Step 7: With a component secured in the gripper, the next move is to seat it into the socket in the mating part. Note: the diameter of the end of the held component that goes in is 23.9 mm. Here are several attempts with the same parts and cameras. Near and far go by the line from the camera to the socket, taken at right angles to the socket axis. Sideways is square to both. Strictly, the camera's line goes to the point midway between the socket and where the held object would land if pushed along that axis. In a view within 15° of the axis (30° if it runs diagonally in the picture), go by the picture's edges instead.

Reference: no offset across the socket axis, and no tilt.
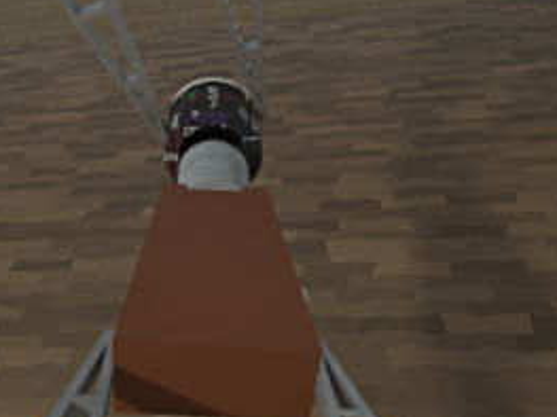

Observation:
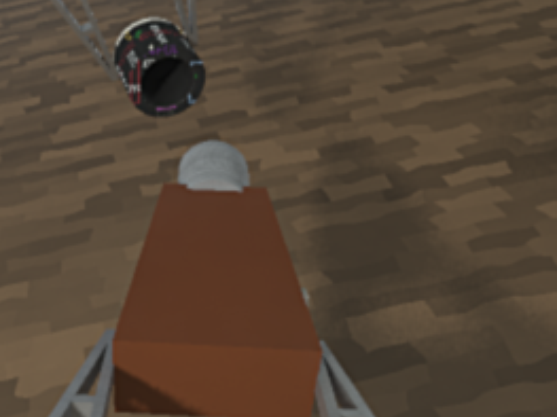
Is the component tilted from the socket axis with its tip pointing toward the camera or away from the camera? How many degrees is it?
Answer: away, 12°
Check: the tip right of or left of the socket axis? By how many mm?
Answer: left, 0.5 mm
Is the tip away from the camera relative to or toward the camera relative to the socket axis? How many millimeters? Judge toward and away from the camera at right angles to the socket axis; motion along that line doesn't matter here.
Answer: toward, 7.3 mm

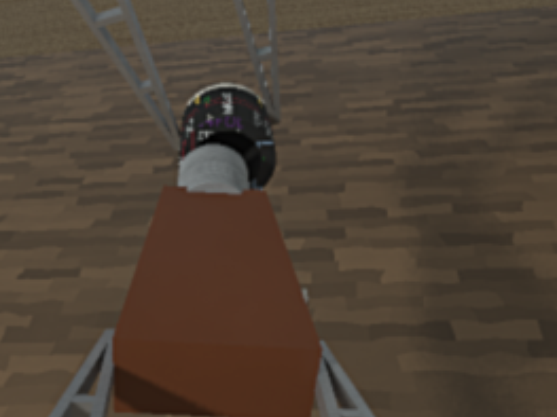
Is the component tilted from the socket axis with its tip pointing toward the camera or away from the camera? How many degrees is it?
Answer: 0°
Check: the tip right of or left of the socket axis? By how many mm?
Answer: left, 5.3 mm
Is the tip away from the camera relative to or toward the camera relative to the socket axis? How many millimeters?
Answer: toward, 1.4 mm

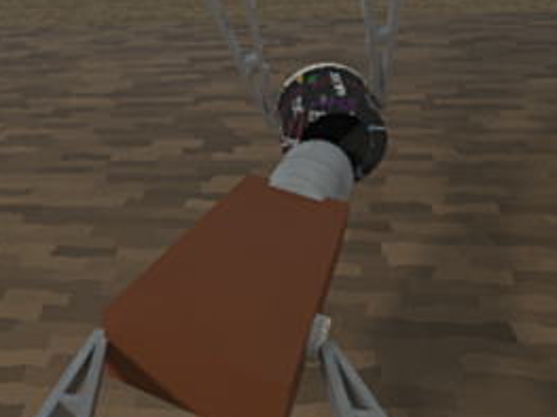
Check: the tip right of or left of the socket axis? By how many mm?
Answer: left, 5.9 mm
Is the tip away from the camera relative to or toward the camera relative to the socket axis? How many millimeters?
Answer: away, 1.7 mm

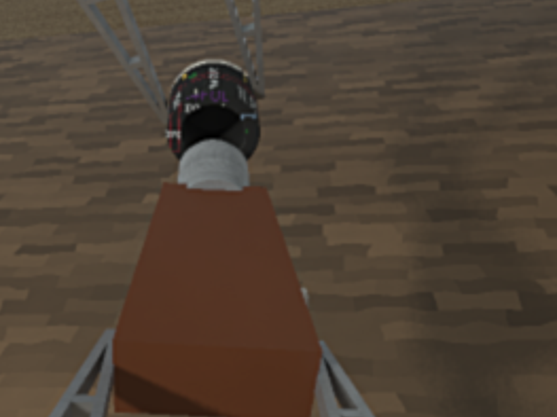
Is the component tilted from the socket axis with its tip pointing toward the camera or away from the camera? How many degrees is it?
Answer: 0°
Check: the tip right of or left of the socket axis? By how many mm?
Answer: 0.0 mm
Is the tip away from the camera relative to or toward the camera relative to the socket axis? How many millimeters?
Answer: away, 0.2 mm

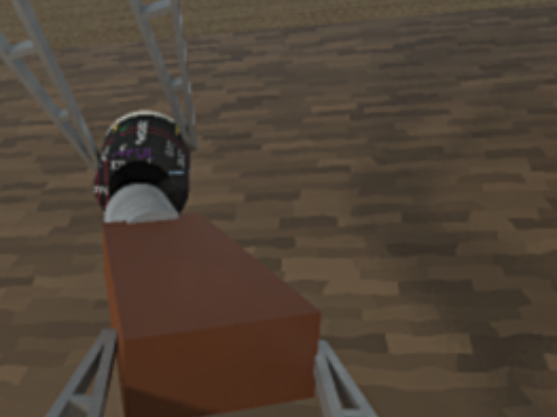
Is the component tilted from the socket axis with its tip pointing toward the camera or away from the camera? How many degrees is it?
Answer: away, 14°
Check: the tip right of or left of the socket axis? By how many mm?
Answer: left, 0.9 mm
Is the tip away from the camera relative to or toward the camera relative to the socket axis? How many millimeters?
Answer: away, 2.3 mm

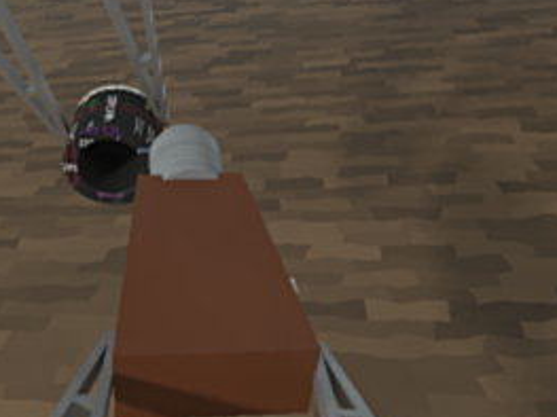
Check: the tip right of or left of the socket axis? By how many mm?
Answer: right, 24.6 mm
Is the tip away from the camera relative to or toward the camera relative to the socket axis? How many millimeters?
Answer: toward, 16.5 mm

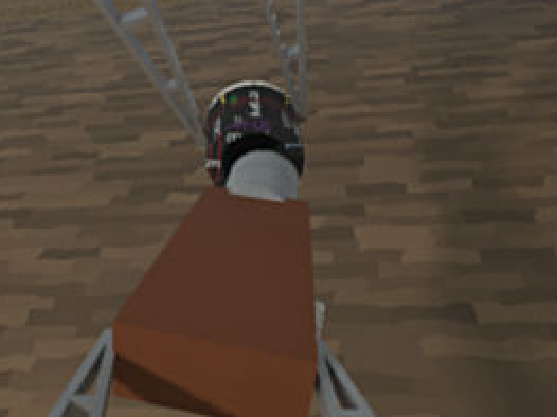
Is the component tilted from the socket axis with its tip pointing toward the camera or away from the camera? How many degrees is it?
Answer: away, 6°
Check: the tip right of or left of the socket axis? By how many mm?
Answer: right, 3.3 mm
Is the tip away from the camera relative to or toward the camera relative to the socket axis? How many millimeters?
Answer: away, 0.8 mm
